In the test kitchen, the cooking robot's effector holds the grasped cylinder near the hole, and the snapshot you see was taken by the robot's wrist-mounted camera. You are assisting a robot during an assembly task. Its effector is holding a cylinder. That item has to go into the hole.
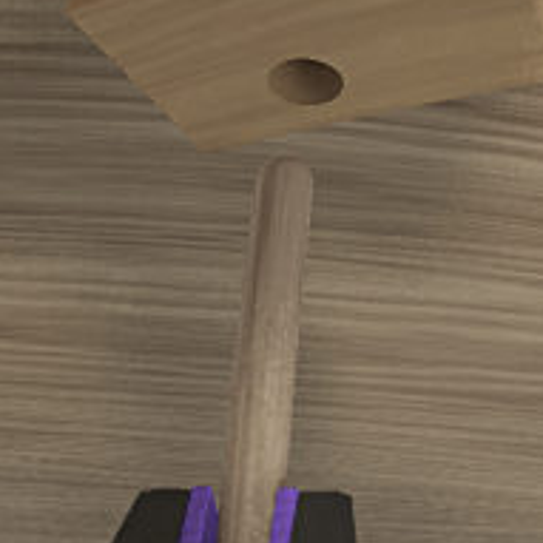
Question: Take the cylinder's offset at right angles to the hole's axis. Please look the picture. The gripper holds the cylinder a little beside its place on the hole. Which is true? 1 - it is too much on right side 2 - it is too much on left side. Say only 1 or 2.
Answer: 2

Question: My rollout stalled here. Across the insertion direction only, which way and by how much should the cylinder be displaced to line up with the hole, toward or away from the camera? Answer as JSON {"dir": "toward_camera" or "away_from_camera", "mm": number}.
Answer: {"dir": "toward_camera", "mm": 8.9}
